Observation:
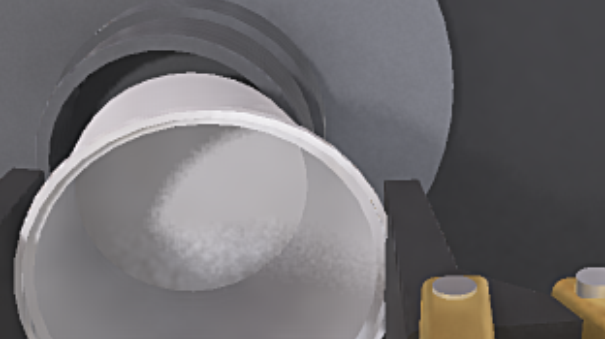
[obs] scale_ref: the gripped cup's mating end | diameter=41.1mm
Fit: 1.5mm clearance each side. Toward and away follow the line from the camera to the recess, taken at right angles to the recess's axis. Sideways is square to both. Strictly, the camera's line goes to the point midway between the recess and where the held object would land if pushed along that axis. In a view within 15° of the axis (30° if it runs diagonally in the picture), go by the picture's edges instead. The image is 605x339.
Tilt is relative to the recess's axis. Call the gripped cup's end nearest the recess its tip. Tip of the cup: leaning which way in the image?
Left

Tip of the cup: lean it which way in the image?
Right
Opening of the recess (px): (170, 171)
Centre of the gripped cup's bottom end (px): (191, 188)
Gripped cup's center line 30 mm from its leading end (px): (204, 267)
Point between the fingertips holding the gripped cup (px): (212, 242)
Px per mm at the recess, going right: 5.8
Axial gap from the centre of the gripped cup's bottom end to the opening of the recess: 0.5 cm
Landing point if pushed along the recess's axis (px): (195, 177)
